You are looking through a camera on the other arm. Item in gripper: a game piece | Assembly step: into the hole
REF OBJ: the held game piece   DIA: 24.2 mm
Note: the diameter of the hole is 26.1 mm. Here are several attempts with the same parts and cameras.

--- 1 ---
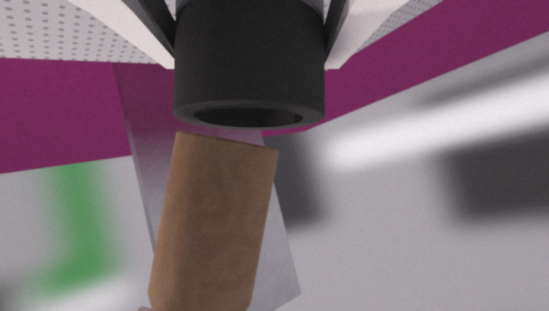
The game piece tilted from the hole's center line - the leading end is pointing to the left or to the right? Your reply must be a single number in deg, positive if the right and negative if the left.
10

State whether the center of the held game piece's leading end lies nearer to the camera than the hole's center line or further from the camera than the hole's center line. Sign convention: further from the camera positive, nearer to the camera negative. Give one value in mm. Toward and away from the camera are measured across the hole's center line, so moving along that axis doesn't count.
-2.0

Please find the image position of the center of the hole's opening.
(250, 119)

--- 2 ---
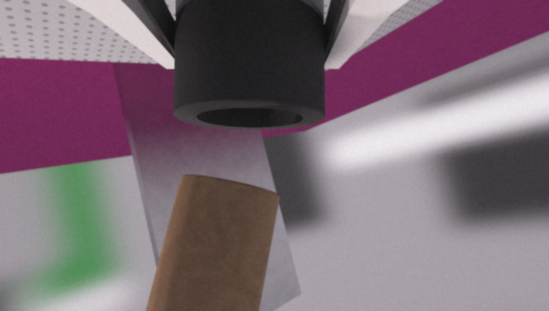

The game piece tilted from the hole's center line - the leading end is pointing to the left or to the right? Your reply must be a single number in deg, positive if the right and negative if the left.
12

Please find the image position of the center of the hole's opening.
(250, 119)

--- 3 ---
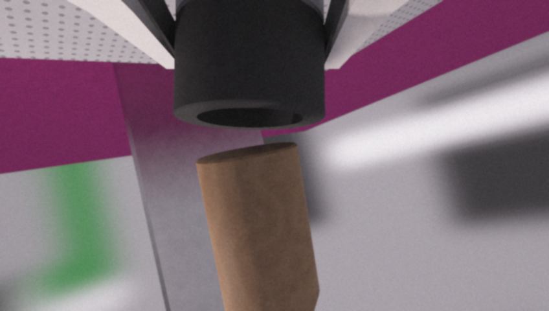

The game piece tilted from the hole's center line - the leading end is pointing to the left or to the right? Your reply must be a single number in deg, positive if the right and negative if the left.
-10

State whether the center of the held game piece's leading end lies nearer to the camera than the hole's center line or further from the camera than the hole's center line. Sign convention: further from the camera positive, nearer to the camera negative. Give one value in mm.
-2.5

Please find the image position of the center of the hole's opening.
(250, 119)

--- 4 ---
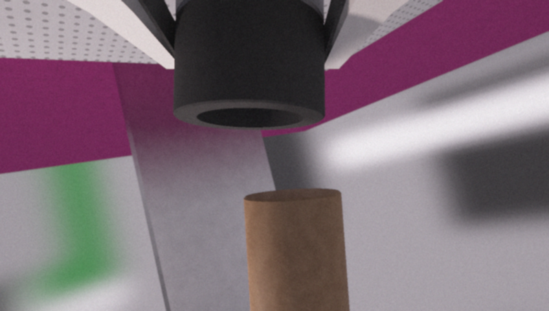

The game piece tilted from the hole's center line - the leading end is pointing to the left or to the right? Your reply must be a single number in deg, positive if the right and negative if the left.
-4

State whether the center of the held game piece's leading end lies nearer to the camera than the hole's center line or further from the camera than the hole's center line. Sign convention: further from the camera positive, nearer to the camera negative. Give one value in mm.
1.6

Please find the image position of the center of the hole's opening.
(250, 119)
